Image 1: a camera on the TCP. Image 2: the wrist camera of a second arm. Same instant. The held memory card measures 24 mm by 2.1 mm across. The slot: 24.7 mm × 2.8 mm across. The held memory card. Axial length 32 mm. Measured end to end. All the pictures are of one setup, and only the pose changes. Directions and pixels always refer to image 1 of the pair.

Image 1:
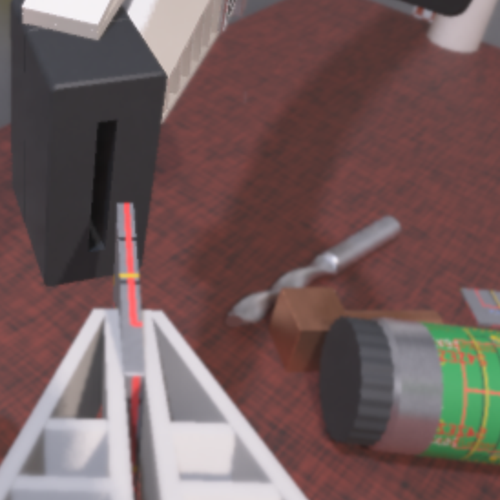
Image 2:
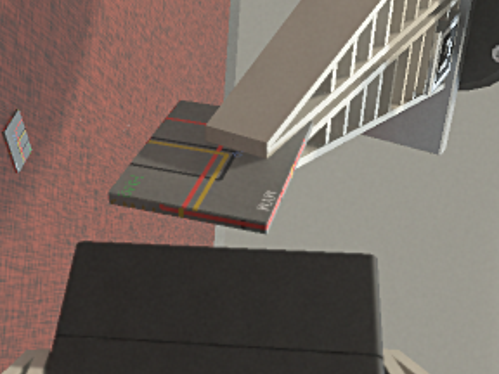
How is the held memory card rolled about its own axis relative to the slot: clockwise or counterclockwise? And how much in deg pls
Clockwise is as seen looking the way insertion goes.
0 deg
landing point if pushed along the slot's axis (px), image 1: [97, 223]

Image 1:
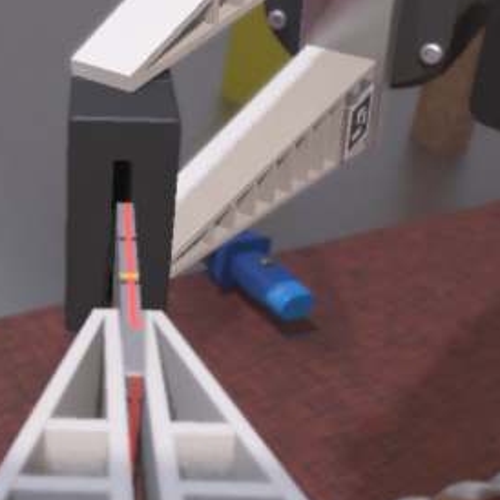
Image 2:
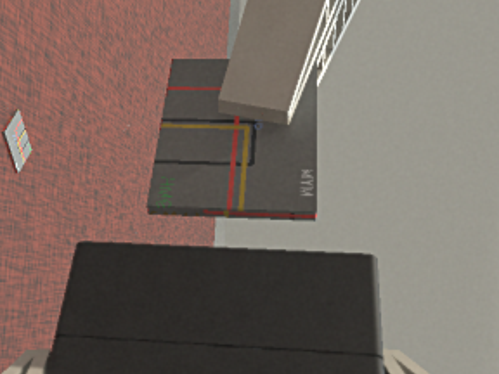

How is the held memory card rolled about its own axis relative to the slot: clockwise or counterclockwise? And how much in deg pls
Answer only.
0 deg
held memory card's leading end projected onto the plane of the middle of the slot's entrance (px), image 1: [119, 234]

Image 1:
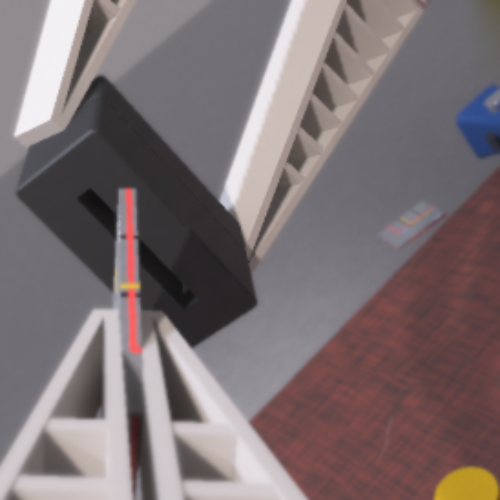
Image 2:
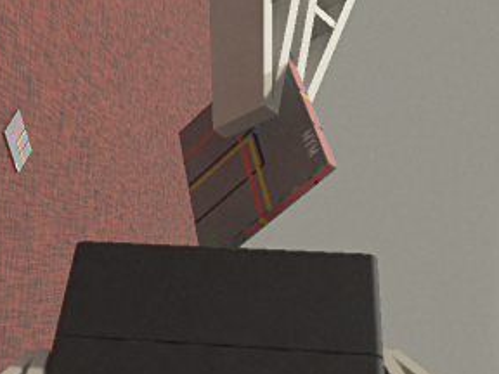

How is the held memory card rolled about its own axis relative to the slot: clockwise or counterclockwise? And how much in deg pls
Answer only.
43 deg clockwise
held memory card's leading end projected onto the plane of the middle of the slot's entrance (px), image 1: [124, 219]

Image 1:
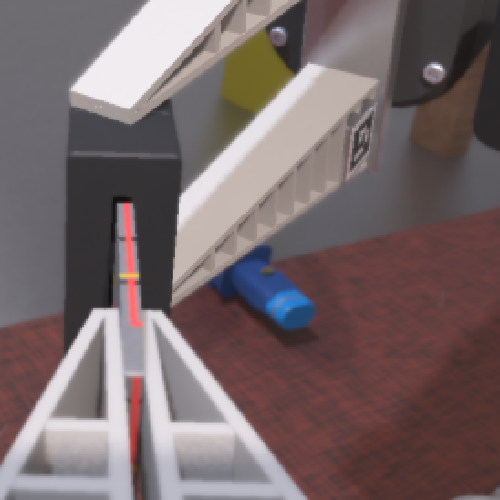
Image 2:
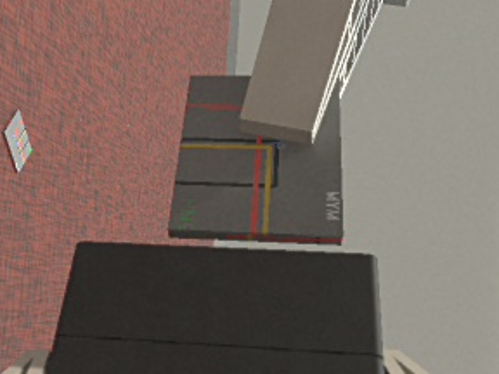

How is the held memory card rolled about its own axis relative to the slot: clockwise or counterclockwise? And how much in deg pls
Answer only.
0 deg
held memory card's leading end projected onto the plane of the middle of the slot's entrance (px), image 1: [120, 249]

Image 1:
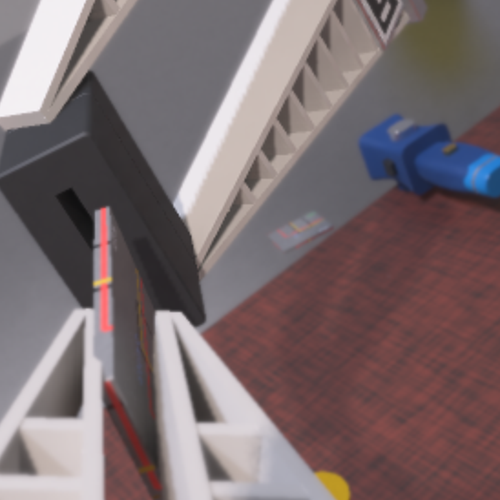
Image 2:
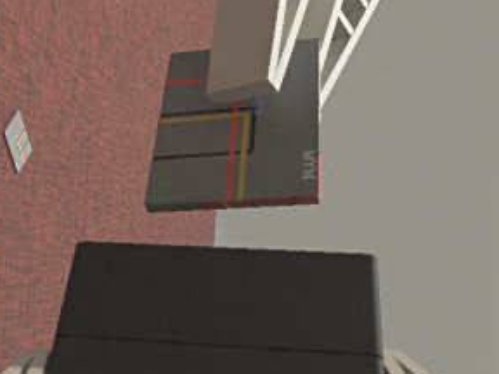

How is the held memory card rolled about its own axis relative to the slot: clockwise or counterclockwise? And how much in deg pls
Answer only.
8 deg clockwise
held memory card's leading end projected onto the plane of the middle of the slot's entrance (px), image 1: [130, 241]

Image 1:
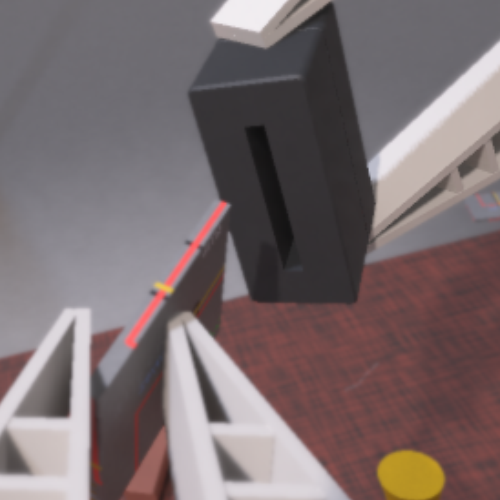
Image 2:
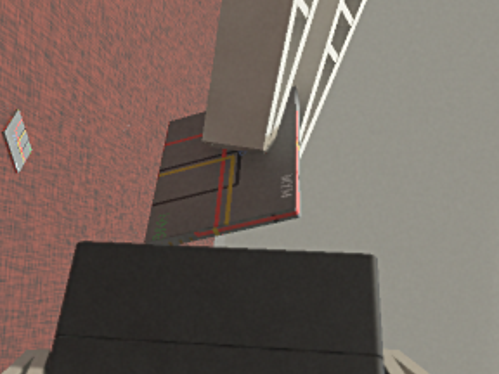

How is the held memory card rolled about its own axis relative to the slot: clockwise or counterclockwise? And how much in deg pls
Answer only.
19 deg clockwise
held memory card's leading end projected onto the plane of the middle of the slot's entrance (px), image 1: [239, 213]
